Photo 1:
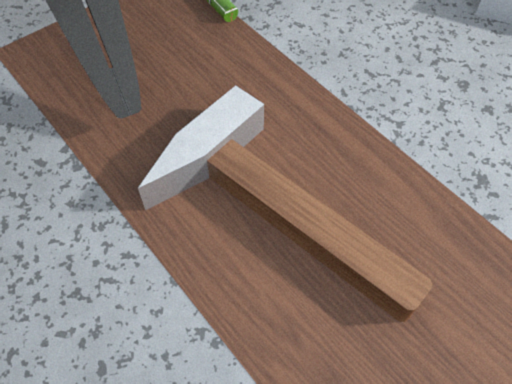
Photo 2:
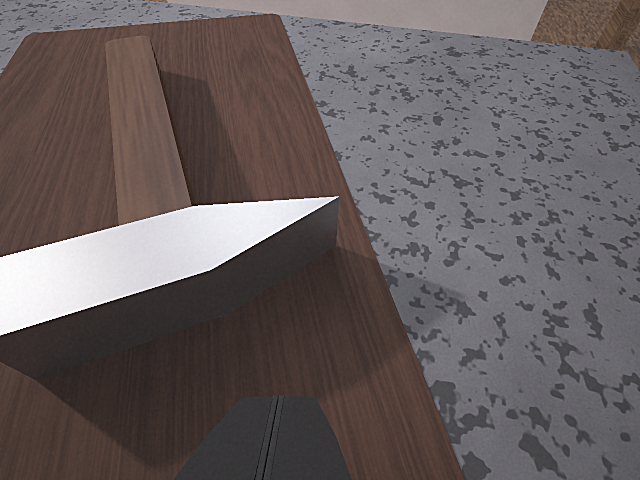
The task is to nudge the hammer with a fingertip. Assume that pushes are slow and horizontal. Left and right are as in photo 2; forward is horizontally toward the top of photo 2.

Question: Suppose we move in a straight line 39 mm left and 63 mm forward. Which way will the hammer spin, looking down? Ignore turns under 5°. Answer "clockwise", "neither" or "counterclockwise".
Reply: counterclockwise

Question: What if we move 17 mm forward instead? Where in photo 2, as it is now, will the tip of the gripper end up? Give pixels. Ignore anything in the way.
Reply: [283, 343]

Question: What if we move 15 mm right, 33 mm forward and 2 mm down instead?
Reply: [334, 296]
